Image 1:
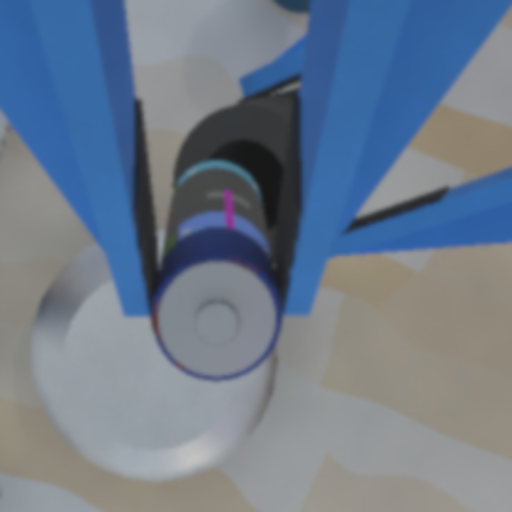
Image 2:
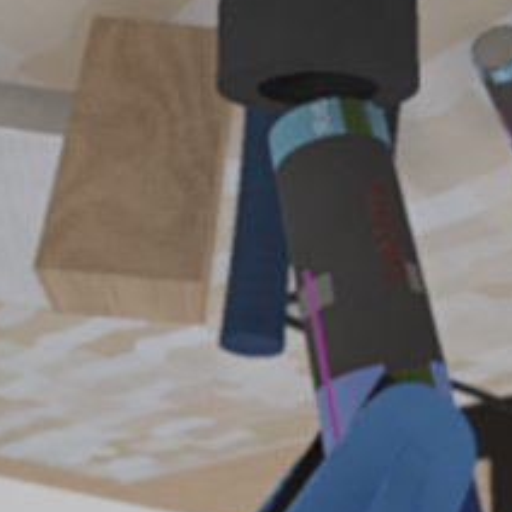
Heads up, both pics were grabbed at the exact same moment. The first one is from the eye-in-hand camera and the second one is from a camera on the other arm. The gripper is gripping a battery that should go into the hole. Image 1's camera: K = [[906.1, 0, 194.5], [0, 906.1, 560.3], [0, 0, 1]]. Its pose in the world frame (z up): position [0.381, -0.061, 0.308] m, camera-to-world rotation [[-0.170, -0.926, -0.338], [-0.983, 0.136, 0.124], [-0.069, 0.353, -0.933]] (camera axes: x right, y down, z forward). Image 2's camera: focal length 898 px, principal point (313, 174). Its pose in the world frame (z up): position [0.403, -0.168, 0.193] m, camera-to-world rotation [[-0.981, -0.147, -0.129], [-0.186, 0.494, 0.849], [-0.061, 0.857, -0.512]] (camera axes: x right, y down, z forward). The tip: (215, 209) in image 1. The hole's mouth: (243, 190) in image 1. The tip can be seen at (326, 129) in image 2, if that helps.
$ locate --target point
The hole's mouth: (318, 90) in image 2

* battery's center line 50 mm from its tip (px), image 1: (216, 287)
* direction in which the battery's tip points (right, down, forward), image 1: [0.02, -0.56, 0.83]
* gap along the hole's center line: 5.0 mm
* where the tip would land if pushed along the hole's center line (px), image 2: (326, 98)
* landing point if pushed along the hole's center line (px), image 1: (224, 205)
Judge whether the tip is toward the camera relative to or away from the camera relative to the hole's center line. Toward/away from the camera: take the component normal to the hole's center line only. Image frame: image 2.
away
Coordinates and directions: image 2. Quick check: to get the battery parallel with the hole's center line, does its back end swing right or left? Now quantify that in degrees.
left, 10.1 degrees
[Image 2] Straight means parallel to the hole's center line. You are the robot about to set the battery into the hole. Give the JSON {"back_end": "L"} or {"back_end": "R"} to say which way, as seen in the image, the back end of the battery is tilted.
{"back_end": "R"}
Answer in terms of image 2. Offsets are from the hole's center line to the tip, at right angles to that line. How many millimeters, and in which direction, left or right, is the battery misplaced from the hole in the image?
1.2 mm, right
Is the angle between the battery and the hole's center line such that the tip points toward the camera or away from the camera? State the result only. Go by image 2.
away
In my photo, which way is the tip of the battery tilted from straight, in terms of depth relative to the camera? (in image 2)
Away from the camera
